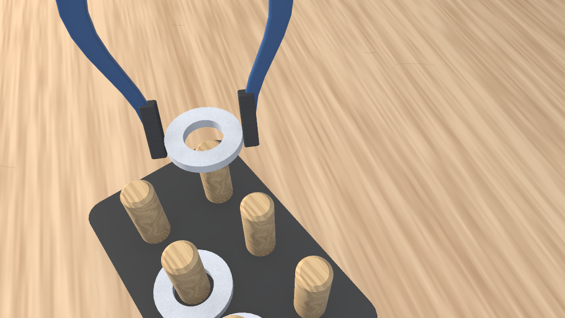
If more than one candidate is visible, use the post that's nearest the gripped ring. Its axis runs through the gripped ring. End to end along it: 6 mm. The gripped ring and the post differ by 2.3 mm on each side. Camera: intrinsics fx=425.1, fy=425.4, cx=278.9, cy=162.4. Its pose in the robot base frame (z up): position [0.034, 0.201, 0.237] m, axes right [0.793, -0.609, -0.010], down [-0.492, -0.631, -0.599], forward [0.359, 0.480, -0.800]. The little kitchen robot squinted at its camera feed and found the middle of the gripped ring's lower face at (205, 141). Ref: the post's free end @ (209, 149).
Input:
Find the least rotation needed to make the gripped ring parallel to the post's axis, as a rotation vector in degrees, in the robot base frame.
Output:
[0, 0, 0]
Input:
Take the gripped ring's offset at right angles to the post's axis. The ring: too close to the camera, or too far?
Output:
Too far
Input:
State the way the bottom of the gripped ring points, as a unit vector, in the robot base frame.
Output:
[0.00, 0.00, -1.00]
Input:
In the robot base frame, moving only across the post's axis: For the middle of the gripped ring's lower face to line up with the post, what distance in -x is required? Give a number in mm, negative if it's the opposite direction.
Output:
0.0
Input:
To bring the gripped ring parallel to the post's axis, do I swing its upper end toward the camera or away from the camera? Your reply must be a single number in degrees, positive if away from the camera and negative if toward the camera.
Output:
0
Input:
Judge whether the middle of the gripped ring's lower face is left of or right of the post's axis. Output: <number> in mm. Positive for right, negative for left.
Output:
-1.5
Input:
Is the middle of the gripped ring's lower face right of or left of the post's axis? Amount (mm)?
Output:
Left, 1.5 mm
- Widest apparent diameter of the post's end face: 24 px
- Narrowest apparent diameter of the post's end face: 18 px
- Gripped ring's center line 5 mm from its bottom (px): (203, 135)
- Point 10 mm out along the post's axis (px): (207, 137)
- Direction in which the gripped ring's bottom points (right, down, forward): [0.01, 0.60, 0.80]
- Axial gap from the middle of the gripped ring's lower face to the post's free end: 2.6 mm
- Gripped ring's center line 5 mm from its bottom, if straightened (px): (203, 135)
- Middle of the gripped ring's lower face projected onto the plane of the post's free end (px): (205, 144)
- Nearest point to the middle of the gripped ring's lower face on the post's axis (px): (209, 146)
